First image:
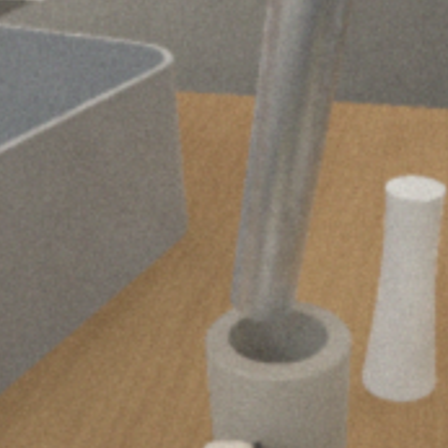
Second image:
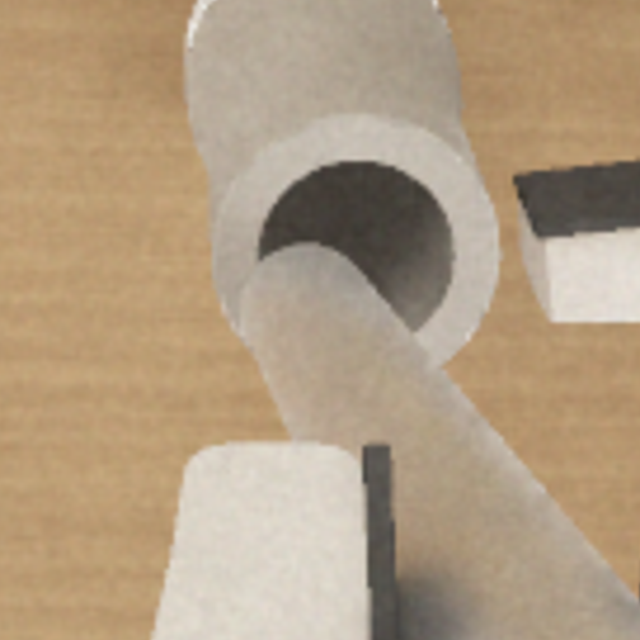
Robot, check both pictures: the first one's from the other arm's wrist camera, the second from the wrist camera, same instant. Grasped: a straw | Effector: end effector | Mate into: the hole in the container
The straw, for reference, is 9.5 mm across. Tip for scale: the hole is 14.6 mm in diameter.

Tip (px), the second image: x=305, y=309

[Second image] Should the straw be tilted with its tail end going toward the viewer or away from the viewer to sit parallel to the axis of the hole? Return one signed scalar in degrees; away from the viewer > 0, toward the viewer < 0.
9
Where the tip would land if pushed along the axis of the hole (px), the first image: x=262, y=320

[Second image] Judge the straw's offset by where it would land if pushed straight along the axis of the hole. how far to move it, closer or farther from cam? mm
closer, 2.3 mm

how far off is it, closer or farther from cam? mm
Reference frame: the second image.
farther, 2.3 mm
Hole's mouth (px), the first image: x=278, y=335
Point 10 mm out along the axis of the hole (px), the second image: x=364, y=297
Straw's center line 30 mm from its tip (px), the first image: x=294, y=104
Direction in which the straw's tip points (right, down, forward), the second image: [-0.08, -0.12, 0.99]
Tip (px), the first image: x=262, y=302

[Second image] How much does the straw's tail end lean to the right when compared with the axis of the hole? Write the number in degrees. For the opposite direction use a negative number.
4

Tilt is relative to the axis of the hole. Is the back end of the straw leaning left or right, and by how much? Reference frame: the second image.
Right, 4°
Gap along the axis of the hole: 3.1 mm
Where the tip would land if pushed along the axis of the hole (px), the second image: x=303, y=296
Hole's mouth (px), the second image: x=356, y=257
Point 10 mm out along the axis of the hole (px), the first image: x=277, y=274
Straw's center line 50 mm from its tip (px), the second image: x=379, y=427

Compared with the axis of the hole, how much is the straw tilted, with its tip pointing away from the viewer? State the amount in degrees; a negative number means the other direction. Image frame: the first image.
4

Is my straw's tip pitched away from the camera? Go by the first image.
Yes.
